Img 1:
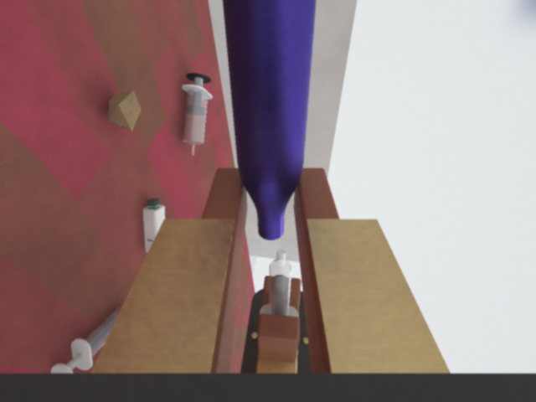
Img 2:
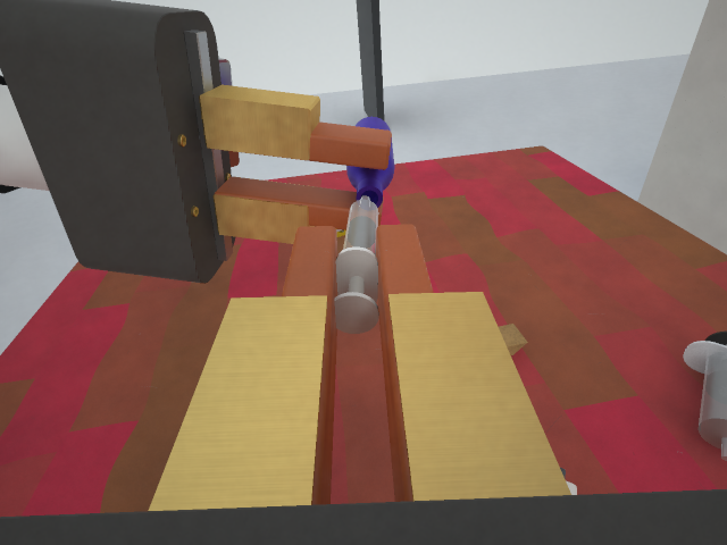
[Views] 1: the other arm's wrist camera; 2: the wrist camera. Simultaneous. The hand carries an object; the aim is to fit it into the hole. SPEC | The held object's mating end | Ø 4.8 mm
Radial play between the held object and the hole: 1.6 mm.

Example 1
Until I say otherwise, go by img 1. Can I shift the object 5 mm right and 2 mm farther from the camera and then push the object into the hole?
Not yet. That move goes the wrong way. Move the object 5 mm left and 2 mm farther from the camera. Then push it straight in.
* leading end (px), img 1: [280, 251]
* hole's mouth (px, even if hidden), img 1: [270, 230]
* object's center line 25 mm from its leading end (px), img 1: [279, 282]
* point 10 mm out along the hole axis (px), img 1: [271, 245]
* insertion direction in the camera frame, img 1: [-0.01, -0.78, -0.63]
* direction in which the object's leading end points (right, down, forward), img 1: [0.00, -0.79, -0.61]
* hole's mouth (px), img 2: [369, 198]
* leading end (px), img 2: [365, 199]
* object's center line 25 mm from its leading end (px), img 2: [362, 229]
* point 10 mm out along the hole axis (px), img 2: [369, 208]
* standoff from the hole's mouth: 12 mm
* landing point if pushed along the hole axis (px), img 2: [366, 188]
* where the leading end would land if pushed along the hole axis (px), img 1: [281, 233]
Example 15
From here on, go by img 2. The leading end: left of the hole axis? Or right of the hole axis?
left
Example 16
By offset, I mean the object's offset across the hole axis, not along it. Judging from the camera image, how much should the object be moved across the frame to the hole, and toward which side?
2 mm toward the right
